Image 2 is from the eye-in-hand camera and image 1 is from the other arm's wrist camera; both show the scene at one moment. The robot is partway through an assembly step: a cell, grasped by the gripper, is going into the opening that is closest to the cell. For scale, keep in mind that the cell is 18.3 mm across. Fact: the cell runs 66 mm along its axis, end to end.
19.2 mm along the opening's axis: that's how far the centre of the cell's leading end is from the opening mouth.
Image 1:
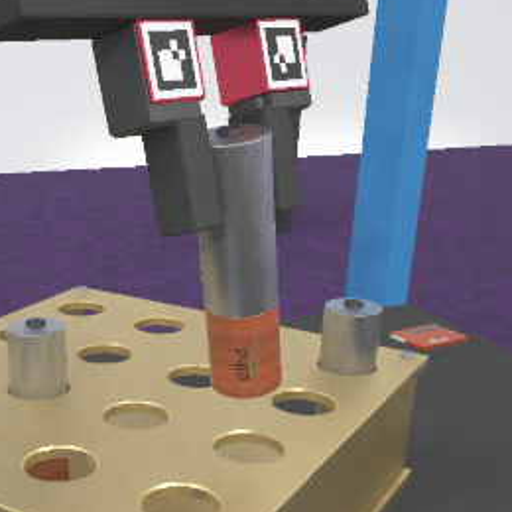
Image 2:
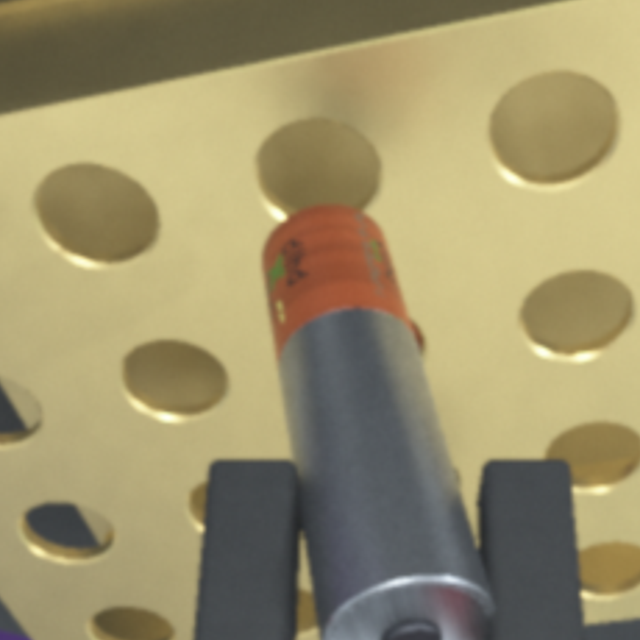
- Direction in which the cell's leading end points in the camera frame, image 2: [-0.18, -0.68, 0.71]
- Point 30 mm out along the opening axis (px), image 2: (307, 297)
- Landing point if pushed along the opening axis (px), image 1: (242, 447)
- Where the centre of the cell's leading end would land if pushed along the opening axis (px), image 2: (329, 182)
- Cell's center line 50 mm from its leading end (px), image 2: (384, 522)
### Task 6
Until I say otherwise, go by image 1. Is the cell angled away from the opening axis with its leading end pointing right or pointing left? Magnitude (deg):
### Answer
Right, 6 degrees
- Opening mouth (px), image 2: (318, 176)
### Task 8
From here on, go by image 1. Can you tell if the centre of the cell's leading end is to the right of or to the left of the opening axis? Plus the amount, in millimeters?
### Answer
Left, 1.9 mm
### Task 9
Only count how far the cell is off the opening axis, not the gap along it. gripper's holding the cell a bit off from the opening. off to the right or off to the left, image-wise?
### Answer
to the left
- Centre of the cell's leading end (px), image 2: (324, 256)
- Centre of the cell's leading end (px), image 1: (246, 381)
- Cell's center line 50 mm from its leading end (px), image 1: (234, 197)
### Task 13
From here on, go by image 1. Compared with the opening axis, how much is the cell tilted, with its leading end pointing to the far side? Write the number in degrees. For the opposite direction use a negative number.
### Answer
8
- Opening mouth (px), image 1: (249, 446)
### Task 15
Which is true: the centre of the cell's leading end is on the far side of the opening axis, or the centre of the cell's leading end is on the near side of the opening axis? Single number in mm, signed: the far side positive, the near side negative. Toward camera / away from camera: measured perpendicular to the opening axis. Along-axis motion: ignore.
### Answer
-0.8
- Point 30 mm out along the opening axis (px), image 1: (256, 342)
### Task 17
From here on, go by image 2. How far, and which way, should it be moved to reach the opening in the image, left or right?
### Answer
1.9 mm left
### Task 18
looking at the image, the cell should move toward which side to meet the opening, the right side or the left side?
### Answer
the left side
